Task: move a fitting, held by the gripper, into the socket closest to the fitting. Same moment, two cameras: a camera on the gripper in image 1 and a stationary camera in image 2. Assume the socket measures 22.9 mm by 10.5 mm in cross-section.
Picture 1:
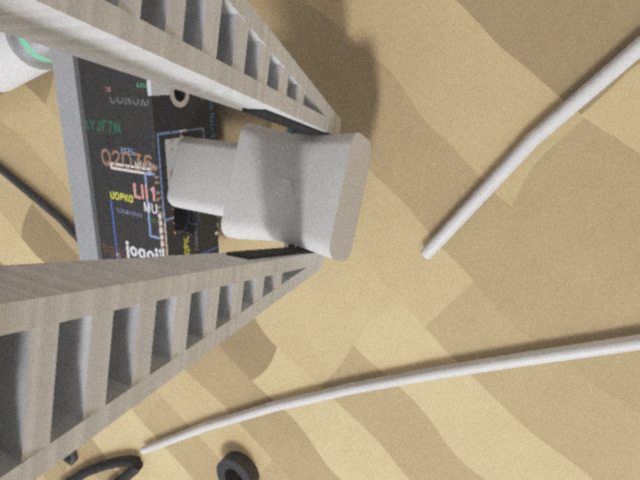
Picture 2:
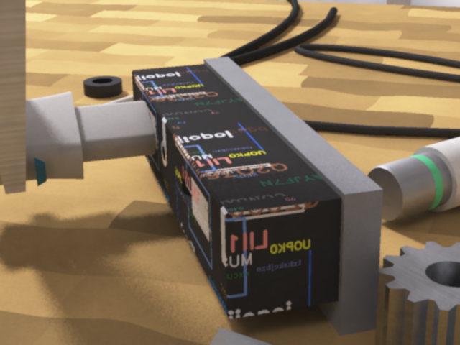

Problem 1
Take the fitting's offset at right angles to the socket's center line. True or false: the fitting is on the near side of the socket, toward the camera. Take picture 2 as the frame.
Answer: True
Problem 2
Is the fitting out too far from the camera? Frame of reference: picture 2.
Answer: No
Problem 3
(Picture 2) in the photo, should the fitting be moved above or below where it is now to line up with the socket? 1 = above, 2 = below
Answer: 1
